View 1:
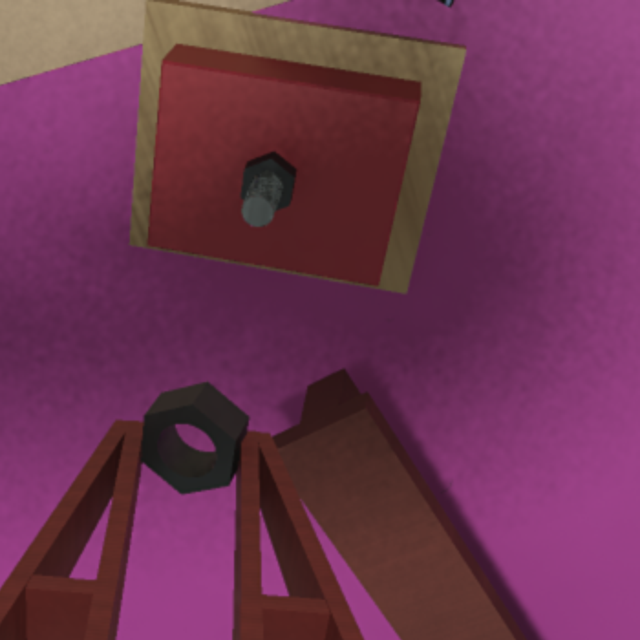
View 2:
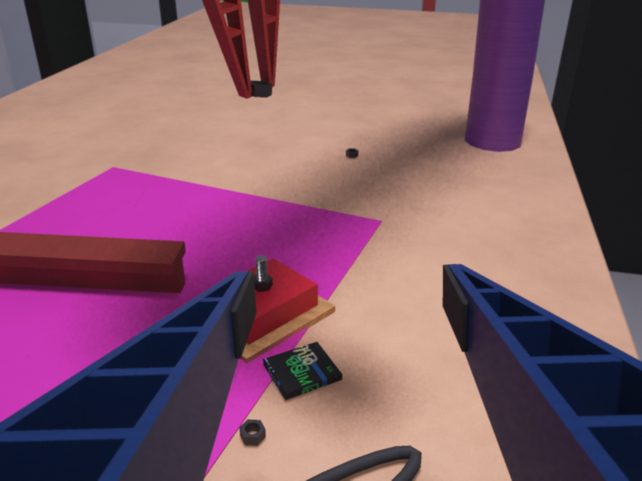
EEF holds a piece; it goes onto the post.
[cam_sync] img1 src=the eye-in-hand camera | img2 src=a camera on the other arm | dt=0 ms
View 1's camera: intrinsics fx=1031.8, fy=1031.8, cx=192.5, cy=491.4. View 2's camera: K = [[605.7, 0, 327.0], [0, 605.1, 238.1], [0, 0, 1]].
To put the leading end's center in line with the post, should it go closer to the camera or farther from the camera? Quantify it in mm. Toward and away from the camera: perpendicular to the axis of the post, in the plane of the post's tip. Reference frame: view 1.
Farther, 11.9 mm
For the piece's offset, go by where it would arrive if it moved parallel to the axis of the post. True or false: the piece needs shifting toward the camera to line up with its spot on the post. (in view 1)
False
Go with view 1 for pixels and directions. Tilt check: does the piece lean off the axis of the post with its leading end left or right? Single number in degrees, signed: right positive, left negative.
8
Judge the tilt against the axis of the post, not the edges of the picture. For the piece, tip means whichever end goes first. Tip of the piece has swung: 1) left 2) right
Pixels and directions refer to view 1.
2
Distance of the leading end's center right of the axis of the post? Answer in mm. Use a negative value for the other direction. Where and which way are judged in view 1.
3.1
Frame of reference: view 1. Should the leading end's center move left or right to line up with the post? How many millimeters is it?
Left, 3.1 mm
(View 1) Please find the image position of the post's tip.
(257, 211)
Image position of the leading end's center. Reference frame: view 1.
(202, 425)
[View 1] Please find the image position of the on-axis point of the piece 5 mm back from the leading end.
(187, 450)
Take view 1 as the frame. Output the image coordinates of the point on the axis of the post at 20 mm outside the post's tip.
(240, 255)
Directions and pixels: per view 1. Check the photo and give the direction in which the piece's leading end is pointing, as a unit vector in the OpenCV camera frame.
[0.33, -0.55, 0.77]
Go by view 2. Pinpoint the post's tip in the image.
(261, 258)
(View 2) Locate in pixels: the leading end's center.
(258, 95)
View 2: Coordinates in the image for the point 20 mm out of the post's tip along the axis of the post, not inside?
(259, 224)
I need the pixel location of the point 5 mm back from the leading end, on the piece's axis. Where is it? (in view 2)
(259, 83)
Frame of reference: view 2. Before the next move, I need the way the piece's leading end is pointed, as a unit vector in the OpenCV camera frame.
[-0.11, 0.91, 0.41]
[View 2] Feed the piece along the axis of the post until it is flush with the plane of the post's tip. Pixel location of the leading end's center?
(266, 270)
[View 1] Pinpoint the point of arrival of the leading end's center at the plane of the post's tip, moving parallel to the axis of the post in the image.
(297, 156)
